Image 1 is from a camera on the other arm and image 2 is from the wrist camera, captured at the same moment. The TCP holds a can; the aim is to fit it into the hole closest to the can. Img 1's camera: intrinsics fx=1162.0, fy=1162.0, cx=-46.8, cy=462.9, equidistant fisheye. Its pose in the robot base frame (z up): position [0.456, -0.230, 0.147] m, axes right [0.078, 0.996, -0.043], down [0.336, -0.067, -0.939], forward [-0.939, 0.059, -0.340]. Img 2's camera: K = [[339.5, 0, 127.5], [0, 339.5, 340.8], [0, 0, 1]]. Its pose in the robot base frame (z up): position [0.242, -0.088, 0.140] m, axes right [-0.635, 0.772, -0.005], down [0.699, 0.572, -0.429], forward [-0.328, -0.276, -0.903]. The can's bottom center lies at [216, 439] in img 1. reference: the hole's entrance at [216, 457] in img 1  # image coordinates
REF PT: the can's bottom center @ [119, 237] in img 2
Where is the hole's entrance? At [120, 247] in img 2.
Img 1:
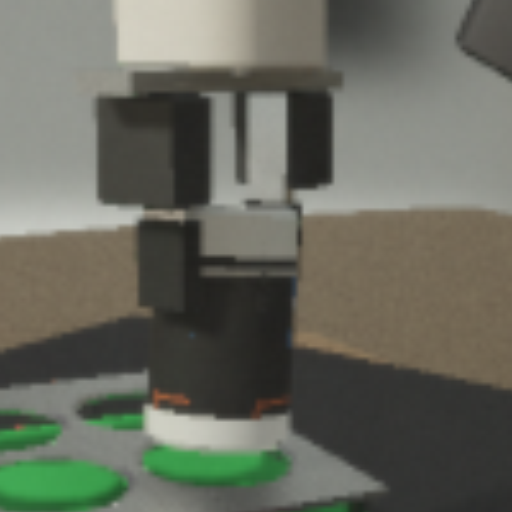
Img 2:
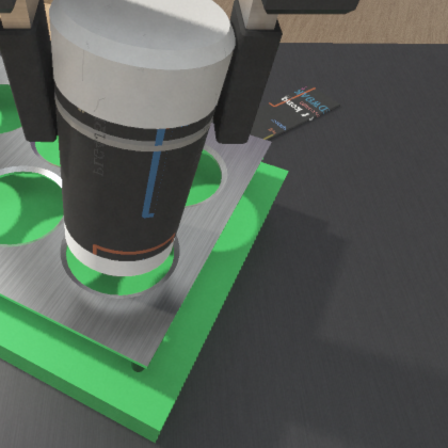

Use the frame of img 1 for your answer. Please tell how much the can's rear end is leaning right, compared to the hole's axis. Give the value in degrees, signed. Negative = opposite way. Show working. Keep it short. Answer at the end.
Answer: Bottom at [216, 439]
50 mm back along its center line: [224, 247]
If it were straight, that would be at [220, 250]
The difference has a component of 4.4 px right
At about 3.93 px/mm, that's 4.4 / 3.93 = 1.1 mm
Its rear end leans asin(1.1 / 50) = 1° that way, so its bottom points left
Answer: 1
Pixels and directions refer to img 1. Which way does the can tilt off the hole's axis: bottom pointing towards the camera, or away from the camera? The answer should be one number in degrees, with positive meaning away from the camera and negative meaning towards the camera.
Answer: -7
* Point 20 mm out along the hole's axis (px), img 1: [218, 384]
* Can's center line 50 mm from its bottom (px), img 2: [138, 72]
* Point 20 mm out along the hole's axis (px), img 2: [118, 204]
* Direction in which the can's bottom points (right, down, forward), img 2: [-0.11, 0.47, 0.88]
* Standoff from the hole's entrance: 4.9 mm
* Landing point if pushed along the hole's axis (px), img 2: [119, 247]
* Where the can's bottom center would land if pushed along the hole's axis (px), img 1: [215, 457]
